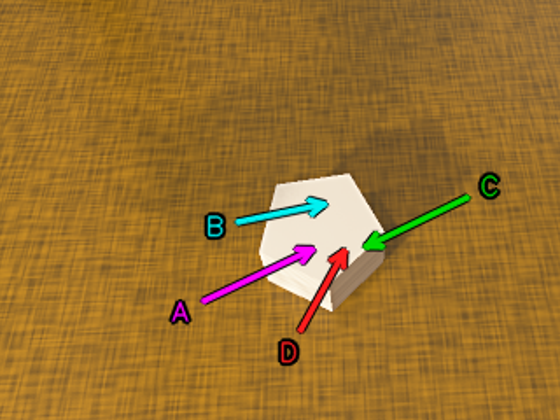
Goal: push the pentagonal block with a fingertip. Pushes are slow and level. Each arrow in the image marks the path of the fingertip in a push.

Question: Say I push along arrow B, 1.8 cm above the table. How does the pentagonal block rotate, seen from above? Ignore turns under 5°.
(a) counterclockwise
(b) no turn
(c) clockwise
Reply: c

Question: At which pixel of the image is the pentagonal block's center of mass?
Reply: (321, 239)

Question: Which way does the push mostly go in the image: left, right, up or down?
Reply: right

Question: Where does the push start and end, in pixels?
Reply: From (238, 222) to (324, 204)
